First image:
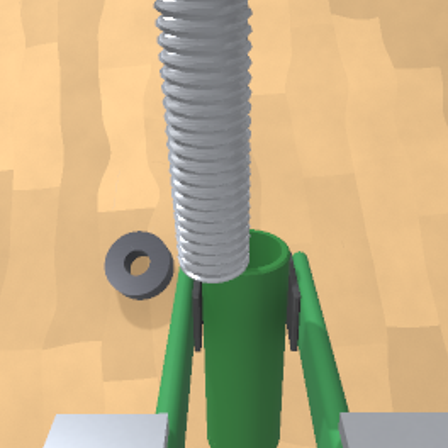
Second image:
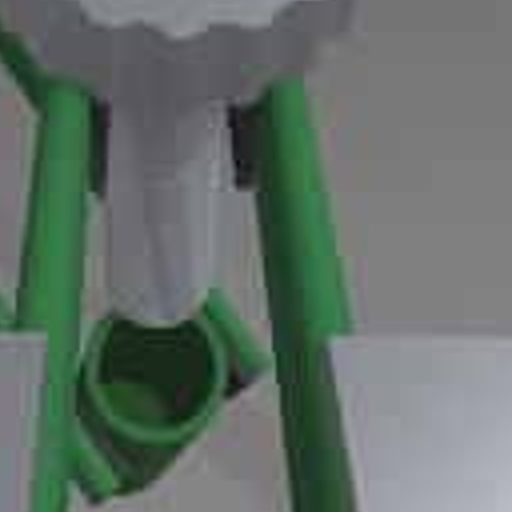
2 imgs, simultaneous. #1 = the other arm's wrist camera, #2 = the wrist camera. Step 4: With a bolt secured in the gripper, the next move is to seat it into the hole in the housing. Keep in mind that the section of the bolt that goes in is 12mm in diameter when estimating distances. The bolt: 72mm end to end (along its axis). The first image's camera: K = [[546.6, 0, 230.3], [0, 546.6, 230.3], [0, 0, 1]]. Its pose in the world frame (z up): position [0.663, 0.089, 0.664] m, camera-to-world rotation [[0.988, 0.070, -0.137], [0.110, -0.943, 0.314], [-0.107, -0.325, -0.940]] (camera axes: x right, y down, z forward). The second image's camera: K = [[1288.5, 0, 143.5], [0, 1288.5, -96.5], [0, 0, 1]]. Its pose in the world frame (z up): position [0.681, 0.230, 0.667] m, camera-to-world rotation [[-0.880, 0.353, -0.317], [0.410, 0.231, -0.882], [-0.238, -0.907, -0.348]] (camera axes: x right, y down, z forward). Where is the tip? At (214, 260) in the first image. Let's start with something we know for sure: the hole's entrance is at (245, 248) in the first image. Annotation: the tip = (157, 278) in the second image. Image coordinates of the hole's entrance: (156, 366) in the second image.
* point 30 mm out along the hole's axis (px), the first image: (247, 80)
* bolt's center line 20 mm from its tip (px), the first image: (209, 155)
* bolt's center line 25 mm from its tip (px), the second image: (162, 175)
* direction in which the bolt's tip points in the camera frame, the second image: [-0.01, 0.63, 0.78]
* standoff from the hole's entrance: 2.1 mm
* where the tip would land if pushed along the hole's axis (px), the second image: (155, 283)
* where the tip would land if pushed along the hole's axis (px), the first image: (214, 271)
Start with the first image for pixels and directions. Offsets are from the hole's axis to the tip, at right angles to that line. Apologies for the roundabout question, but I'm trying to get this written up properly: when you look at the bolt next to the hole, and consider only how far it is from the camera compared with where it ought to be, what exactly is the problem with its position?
It's too close to the camera
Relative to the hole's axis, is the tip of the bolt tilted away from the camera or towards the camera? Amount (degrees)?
10° away
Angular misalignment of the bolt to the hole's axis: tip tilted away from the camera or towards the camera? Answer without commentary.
away
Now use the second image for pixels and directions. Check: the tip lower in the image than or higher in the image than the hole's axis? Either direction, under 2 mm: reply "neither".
higher
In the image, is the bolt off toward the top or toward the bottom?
Top
